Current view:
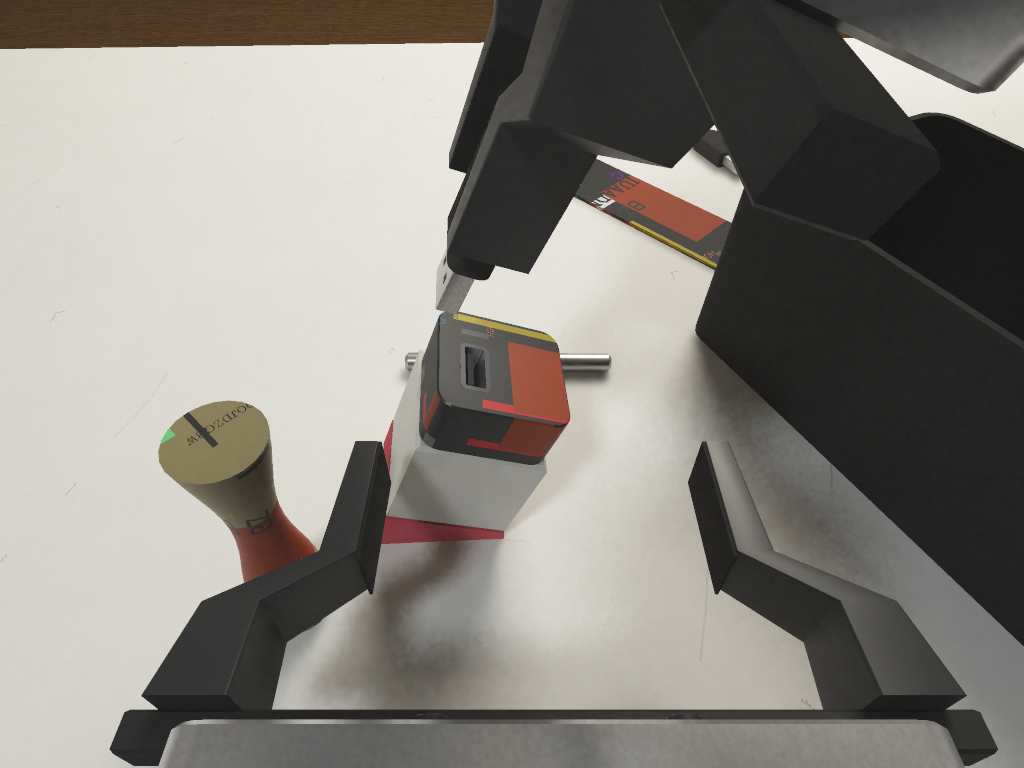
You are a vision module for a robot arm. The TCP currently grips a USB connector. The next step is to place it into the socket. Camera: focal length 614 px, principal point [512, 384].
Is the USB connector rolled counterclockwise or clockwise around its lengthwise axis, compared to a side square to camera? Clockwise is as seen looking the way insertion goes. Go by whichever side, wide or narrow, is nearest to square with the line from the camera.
counterclockwise

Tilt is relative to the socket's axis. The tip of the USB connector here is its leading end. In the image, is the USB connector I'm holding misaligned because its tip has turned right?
No

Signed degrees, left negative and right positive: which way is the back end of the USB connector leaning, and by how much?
+3.4°

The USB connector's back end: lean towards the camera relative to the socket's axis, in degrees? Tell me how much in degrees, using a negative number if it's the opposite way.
1.8
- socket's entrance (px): [475, 367]
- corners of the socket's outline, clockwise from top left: [464, 346], [484, 350], [486, 389], [465, 384]
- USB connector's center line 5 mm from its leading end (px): [454, 274]
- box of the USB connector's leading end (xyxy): [435, 270, 456, 315]
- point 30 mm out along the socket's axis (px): [523, 265]
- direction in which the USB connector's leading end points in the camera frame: [-0.41, 0.60, 0.69]
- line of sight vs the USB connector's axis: 50.7 degrees
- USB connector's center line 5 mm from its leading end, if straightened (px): [453, 273]
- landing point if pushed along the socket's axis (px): [423, 353]
